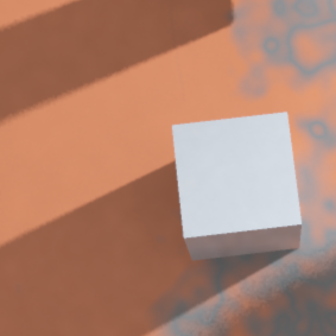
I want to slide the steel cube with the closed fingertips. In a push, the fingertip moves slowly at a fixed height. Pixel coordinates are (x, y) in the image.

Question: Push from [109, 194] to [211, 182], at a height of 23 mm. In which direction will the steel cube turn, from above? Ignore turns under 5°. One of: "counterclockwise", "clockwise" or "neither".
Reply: neither
